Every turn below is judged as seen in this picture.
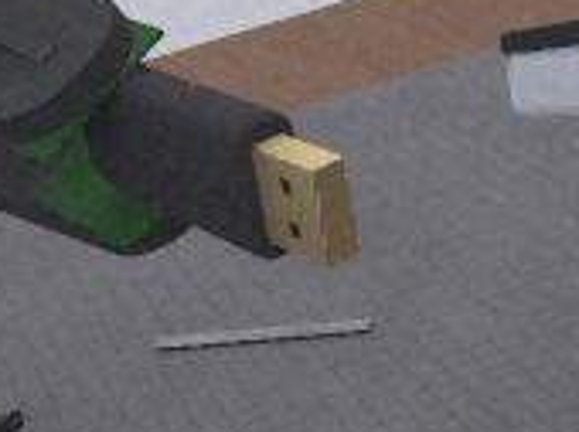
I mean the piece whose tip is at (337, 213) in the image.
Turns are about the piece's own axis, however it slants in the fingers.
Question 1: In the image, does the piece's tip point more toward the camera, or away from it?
Toward
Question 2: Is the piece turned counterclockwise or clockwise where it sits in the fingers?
Clockwise
